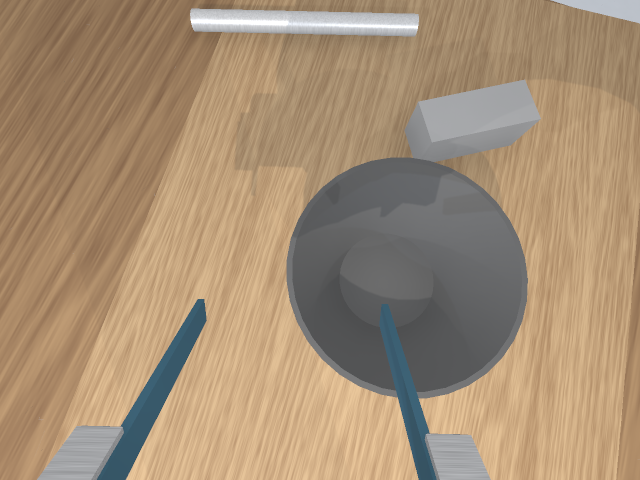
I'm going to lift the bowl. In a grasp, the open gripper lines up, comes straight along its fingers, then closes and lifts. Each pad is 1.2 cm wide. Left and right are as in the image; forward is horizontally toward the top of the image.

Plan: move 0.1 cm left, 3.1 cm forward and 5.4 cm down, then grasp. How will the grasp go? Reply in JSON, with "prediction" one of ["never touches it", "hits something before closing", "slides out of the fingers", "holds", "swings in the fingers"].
{"prediction": "swings in the fingers"}

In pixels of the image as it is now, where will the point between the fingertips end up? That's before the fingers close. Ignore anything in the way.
(297, 263)
